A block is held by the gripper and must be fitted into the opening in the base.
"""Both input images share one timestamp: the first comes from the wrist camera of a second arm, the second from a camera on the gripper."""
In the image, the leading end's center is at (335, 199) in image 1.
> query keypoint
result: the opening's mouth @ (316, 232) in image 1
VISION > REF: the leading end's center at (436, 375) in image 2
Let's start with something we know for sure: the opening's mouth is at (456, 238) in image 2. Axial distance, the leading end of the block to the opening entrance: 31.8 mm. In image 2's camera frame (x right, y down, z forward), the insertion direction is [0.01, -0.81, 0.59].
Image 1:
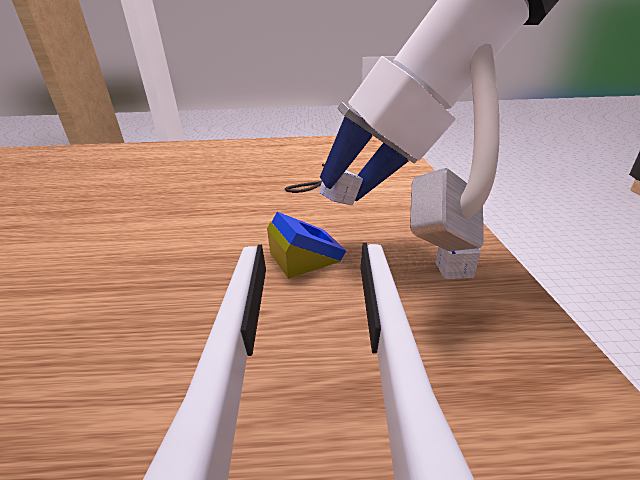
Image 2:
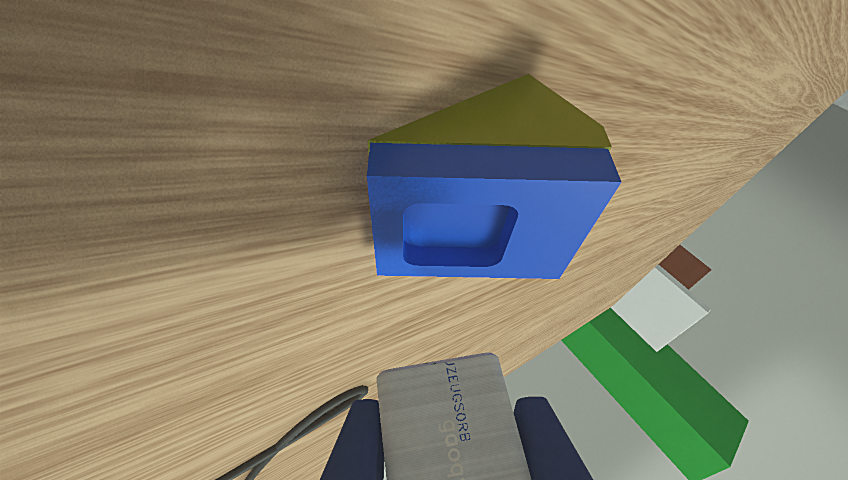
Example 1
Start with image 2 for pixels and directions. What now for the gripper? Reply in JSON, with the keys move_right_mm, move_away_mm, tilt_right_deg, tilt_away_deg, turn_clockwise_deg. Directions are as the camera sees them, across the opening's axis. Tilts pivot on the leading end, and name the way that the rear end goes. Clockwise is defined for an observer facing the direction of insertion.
{"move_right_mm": 6.1, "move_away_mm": -6.0, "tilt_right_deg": -9, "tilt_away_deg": -4, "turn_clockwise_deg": 3}
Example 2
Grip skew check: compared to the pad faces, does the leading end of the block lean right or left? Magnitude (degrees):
Left, 9 deg
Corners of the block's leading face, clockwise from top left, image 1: (318, 192), (338, 197), (353, 205), (332, 201)
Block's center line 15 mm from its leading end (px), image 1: (341, 182)
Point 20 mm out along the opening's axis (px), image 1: (327, 212)
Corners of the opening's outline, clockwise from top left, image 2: (403, 202), (522, 205), (499, 267), (403, 265)
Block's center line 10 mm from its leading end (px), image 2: (445, 425)
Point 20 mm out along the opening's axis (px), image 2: (461, 312)
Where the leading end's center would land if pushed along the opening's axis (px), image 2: (433, 252)
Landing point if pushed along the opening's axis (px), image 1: (317, 230)
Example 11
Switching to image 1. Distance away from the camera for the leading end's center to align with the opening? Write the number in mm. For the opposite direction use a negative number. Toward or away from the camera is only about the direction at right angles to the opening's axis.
-8.5
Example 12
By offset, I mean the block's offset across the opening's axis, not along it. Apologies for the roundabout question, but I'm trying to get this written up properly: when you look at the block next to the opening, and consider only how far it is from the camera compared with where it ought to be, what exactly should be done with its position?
Move it closer to the camera
